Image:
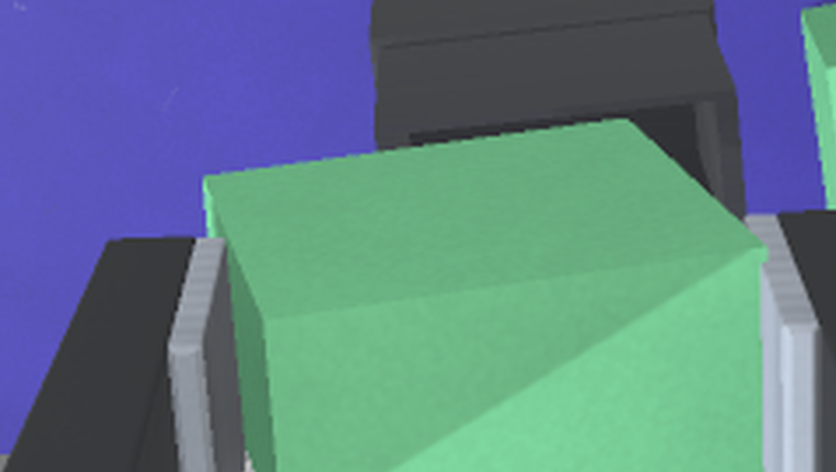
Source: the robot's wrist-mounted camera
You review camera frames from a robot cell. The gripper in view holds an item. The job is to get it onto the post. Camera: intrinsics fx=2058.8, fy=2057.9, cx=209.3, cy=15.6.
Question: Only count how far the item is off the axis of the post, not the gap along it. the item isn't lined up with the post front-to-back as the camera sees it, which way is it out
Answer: forward, toward the camera

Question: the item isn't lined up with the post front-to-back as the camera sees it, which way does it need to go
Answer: back, away from the camera

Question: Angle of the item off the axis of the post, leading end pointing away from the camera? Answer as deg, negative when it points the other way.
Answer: 1

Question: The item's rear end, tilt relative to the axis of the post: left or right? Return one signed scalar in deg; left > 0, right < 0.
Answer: -15

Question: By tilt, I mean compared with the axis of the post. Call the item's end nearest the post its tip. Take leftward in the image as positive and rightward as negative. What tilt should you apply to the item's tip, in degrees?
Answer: -15°

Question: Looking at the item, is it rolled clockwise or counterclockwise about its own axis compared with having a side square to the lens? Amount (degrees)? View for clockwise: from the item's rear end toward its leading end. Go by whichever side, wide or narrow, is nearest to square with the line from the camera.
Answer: 27° clockwise

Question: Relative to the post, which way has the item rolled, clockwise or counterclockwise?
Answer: clockwise

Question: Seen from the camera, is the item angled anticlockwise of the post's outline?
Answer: No

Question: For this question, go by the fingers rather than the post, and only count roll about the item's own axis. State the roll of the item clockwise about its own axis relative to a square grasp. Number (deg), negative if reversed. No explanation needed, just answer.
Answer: 0

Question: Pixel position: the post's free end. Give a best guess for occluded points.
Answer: (561, 185)

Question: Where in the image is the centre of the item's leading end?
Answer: (423, 248)

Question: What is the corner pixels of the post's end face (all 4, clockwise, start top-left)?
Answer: (373, 127), (736, 89), (749, 243), (393, 277)

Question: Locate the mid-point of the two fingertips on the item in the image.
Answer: (487, 337)

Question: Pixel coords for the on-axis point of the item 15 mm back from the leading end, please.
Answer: (471, 321)

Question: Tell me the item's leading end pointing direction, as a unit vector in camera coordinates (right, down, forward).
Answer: [-0.15, -0.26, 0.95]

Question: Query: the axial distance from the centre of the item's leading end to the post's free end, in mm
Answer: 17.0

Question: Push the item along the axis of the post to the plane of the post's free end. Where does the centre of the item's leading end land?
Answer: (423, 171)
